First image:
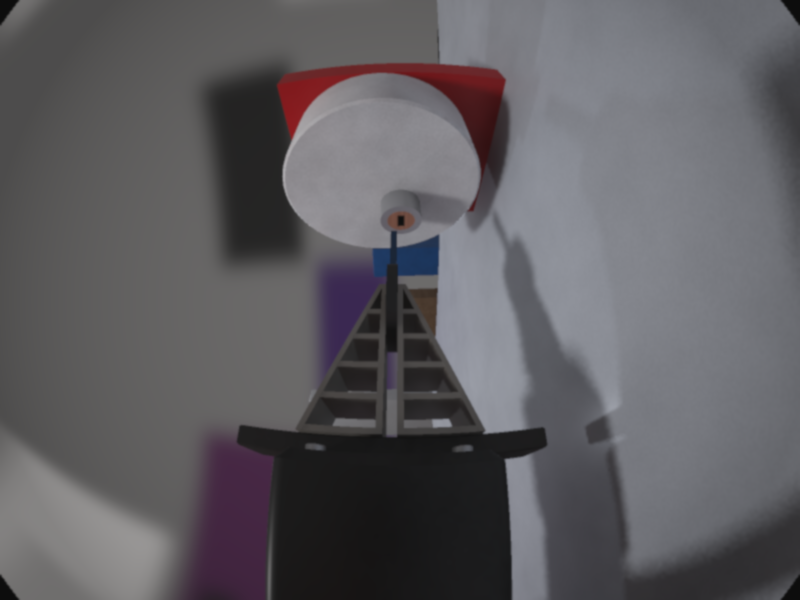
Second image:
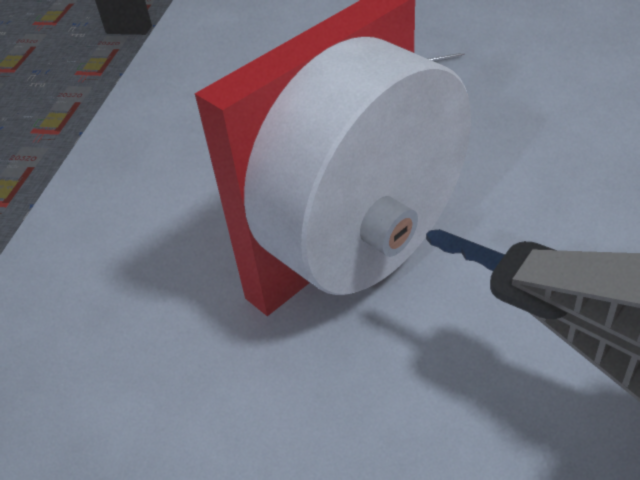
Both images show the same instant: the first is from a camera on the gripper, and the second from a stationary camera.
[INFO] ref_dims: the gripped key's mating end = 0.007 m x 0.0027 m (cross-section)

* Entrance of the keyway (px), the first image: [401, 220]
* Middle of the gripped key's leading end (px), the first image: [394, 232]
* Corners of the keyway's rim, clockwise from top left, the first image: [397, 215], [404, 215], [404, 226], [397, 226]
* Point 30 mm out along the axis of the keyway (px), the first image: [404, 273]
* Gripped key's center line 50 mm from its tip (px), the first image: [392, 329]
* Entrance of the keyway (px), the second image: [400, 233]
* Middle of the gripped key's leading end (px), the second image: [427, 234]
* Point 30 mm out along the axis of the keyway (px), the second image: [467, 274]
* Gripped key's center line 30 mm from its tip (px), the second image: [505, 265]
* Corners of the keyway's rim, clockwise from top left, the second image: [393, 236], [407, 224], [407, 231], [393, 242]
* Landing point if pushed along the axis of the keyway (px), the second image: [406, 222]
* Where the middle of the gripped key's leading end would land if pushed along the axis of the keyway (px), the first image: [393, 216]
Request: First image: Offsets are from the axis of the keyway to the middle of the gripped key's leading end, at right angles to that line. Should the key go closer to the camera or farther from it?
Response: Farther
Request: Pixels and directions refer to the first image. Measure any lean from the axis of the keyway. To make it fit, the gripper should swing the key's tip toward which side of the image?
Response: Left
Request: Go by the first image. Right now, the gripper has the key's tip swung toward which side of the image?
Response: Right
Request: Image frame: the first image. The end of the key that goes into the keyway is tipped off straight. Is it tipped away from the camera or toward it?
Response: away
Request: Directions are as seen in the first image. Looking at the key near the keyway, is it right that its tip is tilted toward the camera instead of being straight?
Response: No
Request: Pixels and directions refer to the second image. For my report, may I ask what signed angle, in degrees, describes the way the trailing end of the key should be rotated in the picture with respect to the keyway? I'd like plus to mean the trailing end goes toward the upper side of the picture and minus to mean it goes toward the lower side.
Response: -9°
